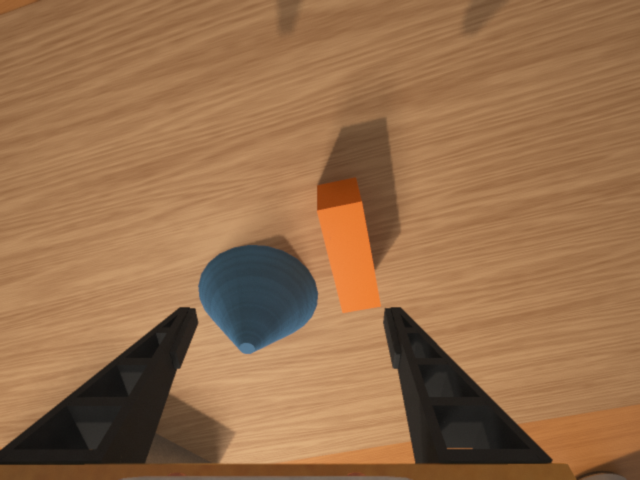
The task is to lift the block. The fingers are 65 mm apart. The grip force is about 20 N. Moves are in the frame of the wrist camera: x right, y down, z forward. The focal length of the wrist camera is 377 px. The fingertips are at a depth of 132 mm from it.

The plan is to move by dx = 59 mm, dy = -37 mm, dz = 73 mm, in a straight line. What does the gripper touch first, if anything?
The block

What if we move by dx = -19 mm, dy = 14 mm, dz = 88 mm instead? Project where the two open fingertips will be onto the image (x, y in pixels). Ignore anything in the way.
(213, 308) and (325, 308)

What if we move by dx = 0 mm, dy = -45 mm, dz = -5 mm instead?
(193, 184) and (385, 185)

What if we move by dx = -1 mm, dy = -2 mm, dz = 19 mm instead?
(210, 301) and (372, 301)
